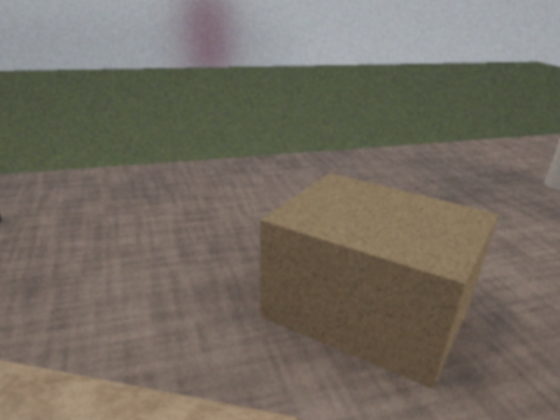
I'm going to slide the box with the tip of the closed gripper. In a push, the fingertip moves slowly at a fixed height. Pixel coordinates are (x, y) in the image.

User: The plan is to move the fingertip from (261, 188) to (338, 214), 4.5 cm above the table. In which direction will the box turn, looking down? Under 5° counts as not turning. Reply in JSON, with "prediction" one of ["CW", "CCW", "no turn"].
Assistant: {"prediction": "no turn"}
